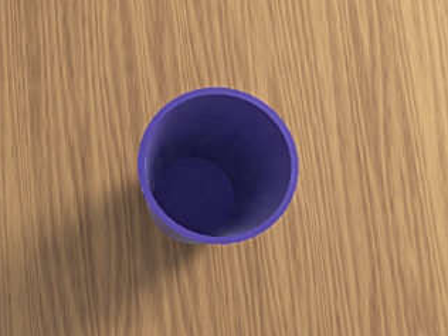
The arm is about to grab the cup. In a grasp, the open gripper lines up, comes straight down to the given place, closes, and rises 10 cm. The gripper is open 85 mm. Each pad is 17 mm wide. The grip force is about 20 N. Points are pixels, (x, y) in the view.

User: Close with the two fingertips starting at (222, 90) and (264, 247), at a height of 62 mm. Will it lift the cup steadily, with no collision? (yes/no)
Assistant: yes
